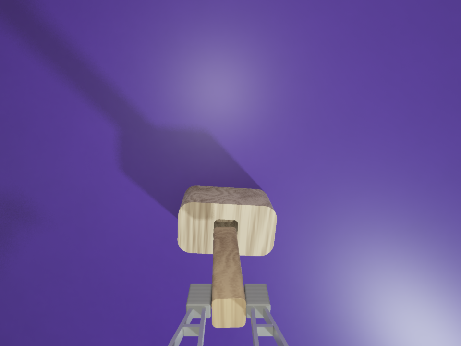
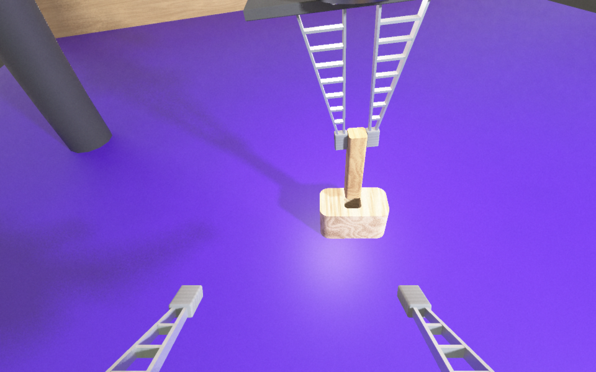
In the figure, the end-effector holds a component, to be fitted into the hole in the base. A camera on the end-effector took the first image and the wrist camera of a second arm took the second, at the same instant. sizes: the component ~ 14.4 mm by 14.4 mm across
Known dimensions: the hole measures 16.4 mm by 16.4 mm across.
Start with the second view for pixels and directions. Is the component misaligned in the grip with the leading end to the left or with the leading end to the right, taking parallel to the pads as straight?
Left

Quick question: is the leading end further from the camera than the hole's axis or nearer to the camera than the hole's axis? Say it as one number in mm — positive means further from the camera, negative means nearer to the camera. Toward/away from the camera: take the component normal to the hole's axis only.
0.9

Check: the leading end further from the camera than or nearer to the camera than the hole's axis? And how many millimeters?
Further, 0.9 mm

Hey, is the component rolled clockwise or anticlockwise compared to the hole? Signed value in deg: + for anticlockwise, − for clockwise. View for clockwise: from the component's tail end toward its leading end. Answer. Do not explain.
4

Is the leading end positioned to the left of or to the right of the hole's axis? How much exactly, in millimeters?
Left, 0.9 mm

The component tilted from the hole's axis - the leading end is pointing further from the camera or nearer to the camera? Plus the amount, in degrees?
0 degrees
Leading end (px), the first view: (224, 237)
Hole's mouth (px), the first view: (225, 230)
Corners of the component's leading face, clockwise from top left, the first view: (213, 227), (236, 226), (236, 247), (213, 247)
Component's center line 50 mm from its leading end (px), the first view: (227, 284)
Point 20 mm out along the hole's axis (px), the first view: (226, 245)
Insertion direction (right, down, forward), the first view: [-0.03, -0.27, 0.96]
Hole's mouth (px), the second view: (352, 201)
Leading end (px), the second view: (352, 193)
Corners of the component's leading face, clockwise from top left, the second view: (343, 188), (358, 187), (360, 198), (345, 199)
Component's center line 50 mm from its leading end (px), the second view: (355, 152)
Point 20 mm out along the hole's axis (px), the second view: (353, 187)
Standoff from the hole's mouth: 11.6 mm
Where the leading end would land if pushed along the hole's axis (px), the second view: (351, 201)
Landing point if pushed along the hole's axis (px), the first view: (224, 229)
